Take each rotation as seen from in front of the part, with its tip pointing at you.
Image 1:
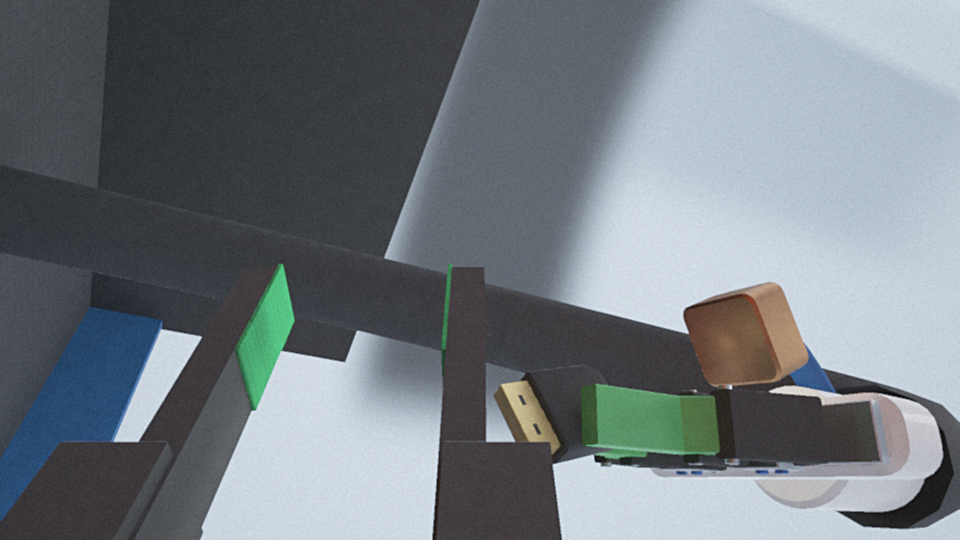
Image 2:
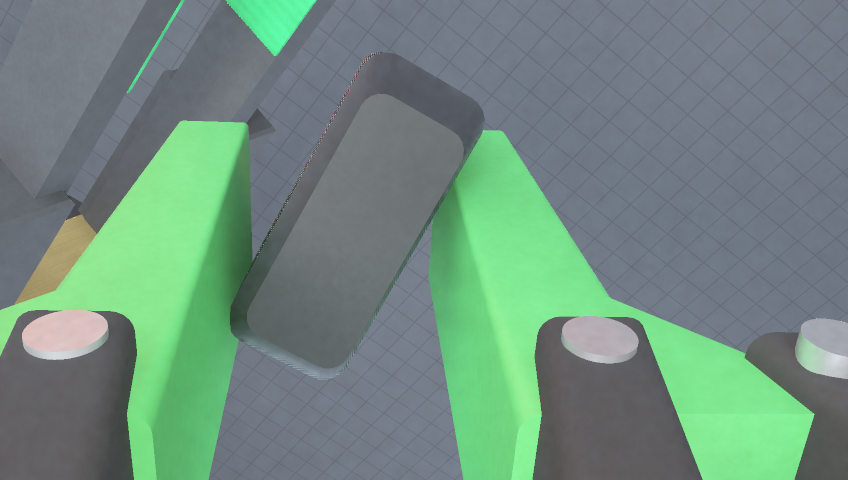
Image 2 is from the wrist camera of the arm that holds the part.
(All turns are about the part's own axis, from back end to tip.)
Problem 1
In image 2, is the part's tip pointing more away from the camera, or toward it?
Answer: away
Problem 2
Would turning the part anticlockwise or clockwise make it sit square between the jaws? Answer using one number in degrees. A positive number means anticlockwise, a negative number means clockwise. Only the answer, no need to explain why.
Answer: -28
